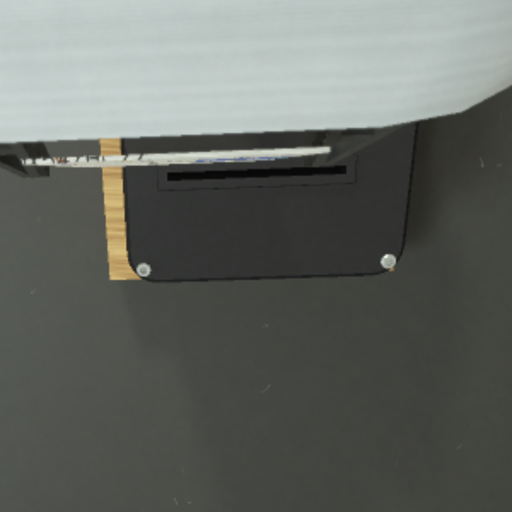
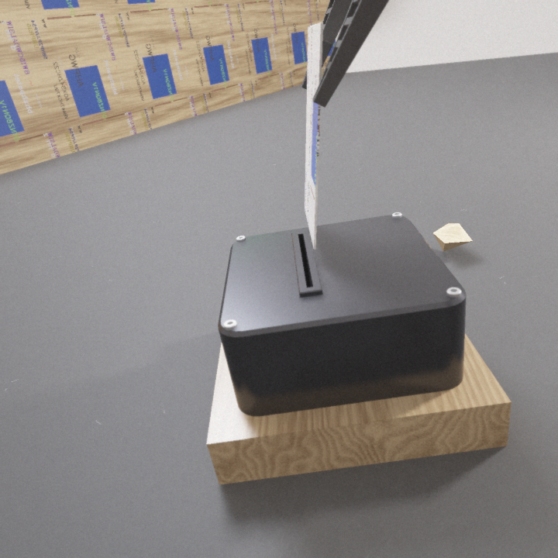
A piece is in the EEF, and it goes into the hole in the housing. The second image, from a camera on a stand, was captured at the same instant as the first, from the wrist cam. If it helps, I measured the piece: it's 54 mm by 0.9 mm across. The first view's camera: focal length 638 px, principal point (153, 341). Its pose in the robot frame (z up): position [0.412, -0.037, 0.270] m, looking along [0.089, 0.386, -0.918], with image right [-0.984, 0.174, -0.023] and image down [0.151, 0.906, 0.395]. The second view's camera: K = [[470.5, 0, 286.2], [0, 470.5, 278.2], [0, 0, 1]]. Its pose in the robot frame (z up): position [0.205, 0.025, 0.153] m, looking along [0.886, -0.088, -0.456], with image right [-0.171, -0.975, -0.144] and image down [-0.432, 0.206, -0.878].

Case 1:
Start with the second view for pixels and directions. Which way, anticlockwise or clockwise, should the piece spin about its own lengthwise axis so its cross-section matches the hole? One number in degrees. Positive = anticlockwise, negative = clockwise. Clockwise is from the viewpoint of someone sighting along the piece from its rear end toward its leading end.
0

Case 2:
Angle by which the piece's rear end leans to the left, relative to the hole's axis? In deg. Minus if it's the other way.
-8

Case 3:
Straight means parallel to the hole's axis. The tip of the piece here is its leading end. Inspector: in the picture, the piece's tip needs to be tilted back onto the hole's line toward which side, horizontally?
Right

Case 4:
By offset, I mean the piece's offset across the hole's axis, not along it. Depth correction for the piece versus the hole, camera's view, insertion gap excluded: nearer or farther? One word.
nearer

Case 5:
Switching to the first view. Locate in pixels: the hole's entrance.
(256, 173)

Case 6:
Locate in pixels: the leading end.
(174, 162)

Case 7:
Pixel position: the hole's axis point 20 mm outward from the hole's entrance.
(265, 184)

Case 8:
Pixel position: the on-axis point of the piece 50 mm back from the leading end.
(174, 159)

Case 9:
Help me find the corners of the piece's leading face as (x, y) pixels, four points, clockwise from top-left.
(91, 164), (259, 157), (259, 160), (91, 167)

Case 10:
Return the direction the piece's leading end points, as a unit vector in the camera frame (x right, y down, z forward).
[0.03, -0.26, 0.97]

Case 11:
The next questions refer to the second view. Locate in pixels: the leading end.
(309, 227)

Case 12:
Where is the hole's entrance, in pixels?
(304, 257)

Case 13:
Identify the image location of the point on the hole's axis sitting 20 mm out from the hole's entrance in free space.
(298, 214)

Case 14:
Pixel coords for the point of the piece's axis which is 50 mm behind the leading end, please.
(312, 118)

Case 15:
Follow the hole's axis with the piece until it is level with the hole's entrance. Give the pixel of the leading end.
(310, 234)

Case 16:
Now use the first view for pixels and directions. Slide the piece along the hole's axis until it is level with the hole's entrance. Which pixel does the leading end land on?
(174, 160)

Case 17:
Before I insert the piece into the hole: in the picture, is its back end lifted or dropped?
Lifted

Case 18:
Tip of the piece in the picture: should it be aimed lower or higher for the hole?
higher
